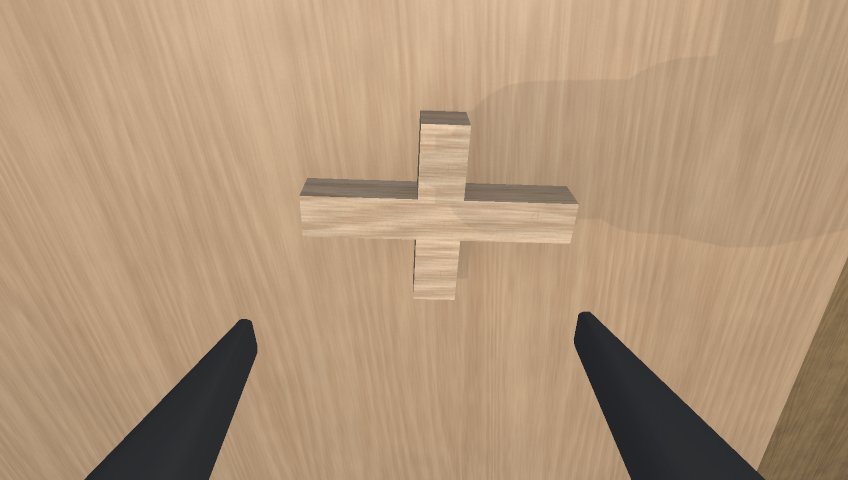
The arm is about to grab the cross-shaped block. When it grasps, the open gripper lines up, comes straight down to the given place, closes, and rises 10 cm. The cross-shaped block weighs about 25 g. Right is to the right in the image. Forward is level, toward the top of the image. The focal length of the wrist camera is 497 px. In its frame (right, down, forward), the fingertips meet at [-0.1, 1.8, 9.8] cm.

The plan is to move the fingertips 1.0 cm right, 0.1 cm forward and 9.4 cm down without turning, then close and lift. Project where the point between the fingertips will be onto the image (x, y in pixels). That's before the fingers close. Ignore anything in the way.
[441, 154]

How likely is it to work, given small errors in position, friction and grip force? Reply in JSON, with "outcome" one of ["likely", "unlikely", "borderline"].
{"outcome": "likely"}

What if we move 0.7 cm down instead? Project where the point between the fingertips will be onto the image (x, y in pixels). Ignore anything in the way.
[415, 308]

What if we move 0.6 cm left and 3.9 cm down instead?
[393, 233]

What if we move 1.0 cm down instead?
[415, 301]

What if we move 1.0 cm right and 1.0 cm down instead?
[462, 298]
